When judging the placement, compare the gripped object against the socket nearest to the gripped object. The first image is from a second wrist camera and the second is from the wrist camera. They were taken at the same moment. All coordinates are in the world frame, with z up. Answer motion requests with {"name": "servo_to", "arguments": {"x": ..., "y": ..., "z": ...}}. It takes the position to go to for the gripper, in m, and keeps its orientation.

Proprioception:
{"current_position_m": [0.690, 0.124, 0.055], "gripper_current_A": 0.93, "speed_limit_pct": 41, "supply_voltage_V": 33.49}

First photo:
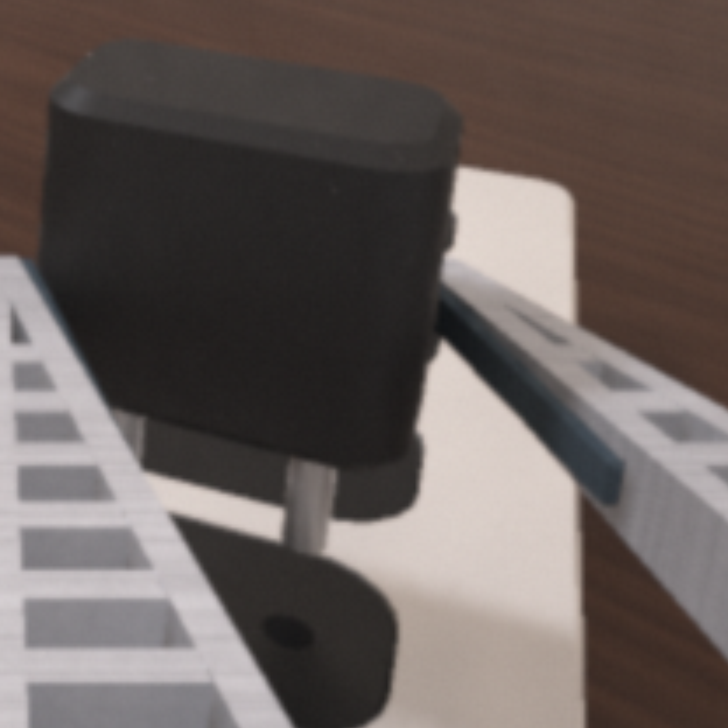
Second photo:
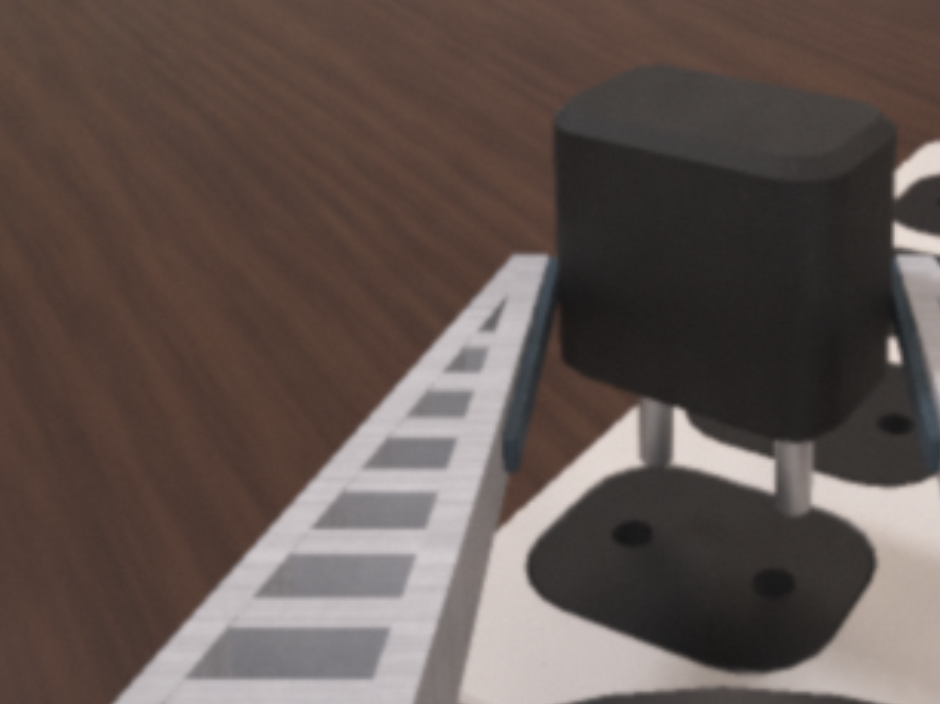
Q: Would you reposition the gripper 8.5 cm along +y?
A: {"name": "servo_to", "arguments": {"x": 0.690, "y": 0.209, "z": 0.055}}

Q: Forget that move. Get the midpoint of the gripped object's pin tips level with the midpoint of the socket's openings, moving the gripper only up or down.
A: {"name": "servo_to", "arguments": {"x": 0.690, "y": 0.124, "z": 0.048}}
